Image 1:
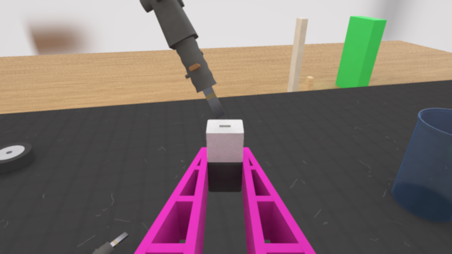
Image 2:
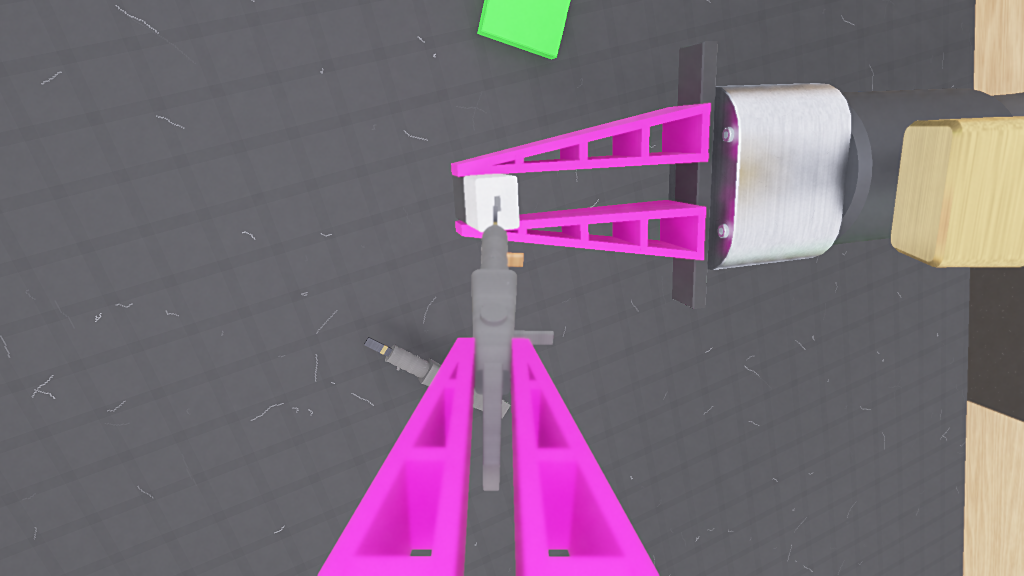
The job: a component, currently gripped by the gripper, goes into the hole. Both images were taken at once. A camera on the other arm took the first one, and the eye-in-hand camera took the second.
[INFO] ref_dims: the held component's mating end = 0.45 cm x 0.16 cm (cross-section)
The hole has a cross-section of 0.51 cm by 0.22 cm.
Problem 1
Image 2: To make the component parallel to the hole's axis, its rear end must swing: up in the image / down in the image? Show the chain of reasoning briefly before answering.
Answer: Tip at x=495, y=211
50 mm back along its center line: x=493, y=325
If it were straight, that would be at x=557, y=235
The difference has a component of 108.8 px down in the image
At about 4.22 px/mm, that's 108.8 / 4.22 = 25.8 mm
Its rear end leans asin(25.8 / 50) = 31° that way, so its tip points up in the image
So: Up

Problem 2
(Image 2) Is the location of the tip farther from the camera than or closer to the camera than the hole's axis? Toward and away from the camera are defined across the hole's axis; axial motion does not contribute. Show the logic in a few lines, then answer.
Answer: Image 2: tip at x=495, y=211, hole at x=497, y=203
Image 1: tip at x=220, y=116, hole at x=224, y=126
Let g be the gap along the axis, d the offset away from image 2's camera, and s the offset downward in image 2
s ≈ 2.5 mm
In image 2 it looks 0.0 mm out along the axis: 0.3 g + 0.95 d - 0.02 s = 0.0
In image 1 it looks 4.2 mm out along the axis: 0.89 g - 0.41 d + 0.18 s = 4.2
Solving: g = 3.7 mm, d = -1.1 mm
So: Closer

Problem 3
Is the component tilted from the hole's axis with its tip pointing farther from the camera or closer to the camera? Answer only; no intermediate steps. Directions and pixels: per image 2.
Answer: Farther

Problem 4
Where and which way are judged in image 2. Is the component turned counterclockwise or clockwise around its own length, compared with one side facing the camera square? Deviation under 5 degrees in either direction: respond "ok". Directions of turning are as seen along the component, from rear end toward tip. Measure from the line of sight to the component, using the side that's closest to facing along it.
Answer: ok
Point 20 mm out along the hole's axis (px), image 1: x=224, y=83
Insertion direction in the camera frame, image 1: [0.00, 0.89, 0.46]
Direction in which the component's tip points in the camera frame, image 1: [0.44, 0.89, 0.14]
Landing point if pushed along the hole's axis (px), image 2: x=491, y=210
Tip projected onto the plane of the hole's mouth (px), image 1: x=221, y=124

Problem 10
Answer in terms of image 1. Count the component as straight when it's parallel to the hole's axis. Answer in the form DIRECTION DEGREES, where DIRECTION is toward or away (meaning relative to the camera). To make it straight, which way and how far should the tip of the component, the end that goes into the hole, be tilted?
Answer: away 19

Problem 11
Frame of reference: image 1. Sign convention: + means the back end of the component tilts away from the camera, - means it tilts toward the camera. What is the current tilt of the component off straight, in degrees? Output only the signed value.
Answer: +19

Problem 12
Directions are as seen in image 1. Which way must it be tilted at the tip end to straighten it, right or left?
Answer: left

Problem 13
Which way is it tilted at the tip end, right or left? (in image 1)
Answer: right
